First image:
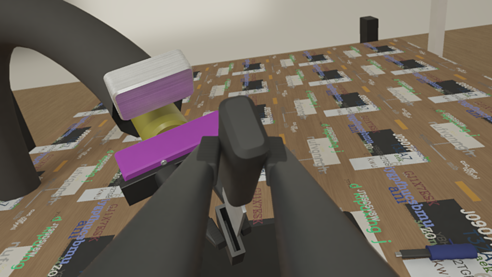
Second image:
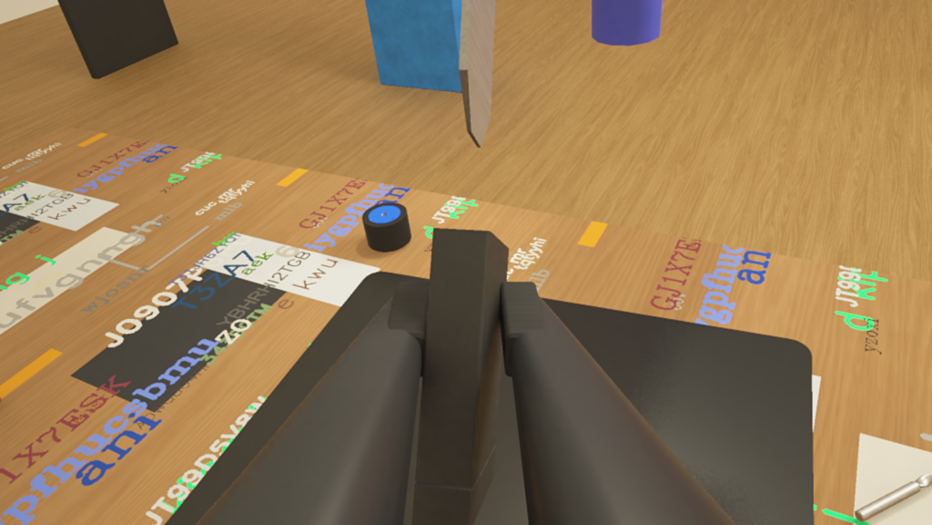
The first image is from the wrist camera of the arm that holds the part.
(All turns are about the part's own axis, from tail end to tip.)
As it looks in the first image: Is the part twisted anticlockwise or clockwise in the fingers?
anticlockwise
